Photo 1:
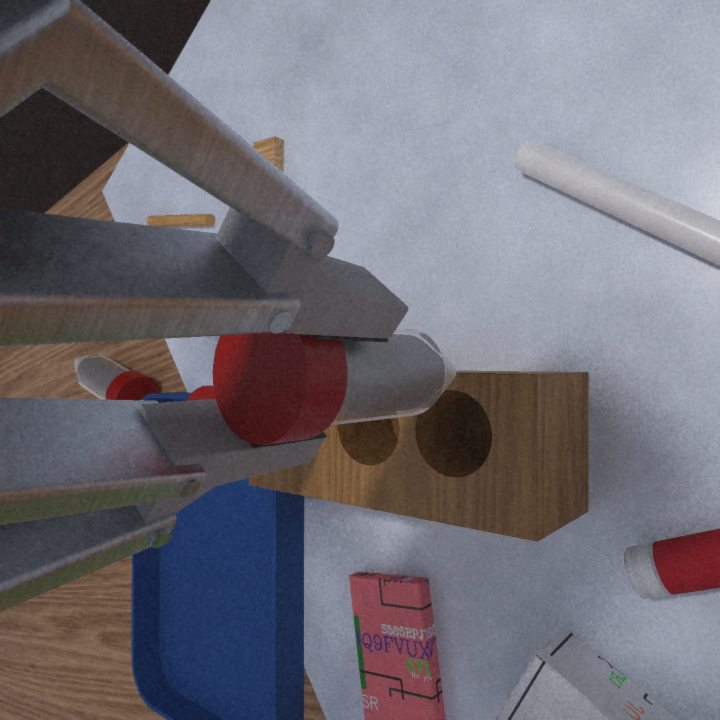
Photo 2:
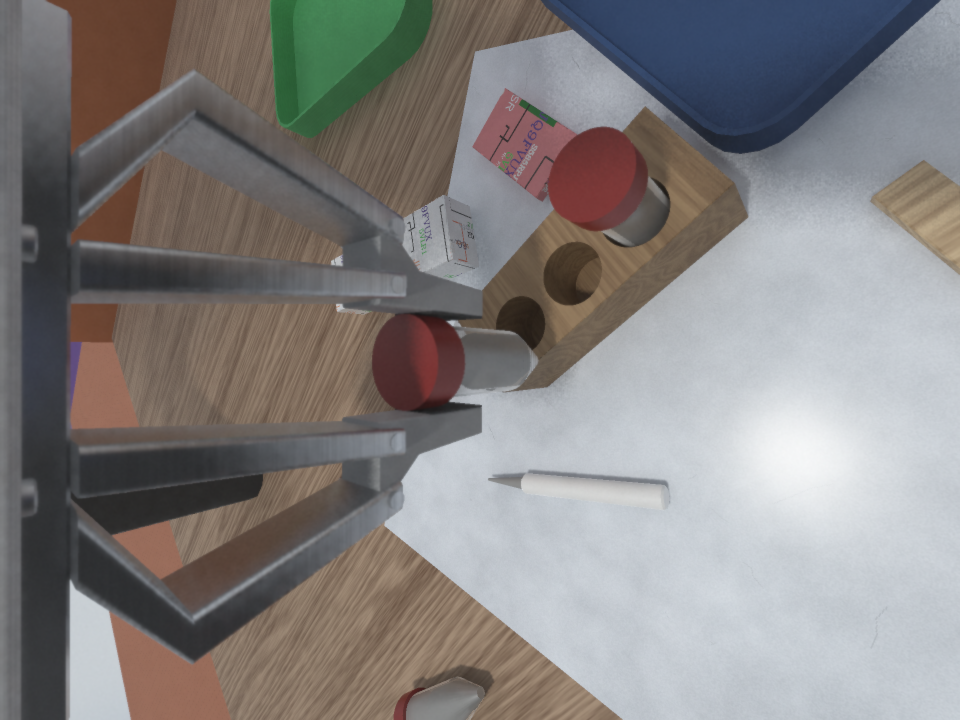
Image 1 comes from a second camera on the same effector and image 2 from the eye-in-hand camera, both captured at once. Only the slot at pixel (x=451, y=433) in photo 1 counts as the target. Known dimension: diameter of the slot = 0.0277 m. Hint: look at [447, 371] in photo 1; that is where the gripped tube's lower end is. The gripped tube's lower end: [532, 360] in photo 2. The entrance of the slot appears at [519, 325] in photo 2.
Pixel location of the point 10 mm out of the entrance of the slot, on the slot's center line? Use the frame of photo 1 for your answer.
[435, 436]
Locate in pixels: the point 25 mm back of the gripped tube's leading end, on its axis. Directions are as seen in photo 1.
[400, 372]
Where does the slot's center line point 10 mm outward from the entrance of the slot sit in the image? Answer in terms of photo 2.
[507, 323]
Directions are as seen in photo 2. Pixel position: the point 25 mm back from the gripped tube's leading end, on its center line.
[500, 360]
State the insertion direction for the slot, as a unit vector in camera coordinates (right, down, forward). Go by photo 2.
[0.62, 0.00, 0.79]
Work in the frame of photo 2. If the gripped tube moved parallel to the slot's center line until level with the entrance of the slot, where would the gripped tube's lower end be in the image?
[539, 360]
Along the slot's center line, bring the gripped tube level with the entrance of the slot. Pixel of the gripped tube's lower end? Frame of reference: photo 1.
[457, 371]
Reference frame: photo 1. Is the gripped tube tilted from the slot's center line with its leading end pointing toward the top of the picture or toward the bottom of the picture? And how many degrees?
0°
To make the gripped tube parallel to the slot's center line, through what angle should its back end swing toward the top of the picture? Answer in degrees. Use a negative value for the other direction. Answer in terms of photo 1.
0
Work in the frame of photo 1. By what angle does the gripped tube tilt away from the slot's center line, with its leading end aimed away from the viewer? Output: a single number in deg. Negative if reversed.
0
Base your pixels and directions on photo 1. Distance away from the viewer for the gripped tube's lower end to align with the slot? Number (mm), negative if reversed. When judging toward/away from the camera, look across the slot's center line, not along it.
+4.6
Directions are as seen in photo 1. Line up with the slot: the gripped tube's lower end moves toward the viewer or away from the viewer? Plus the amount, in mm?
away, 4.6 mm
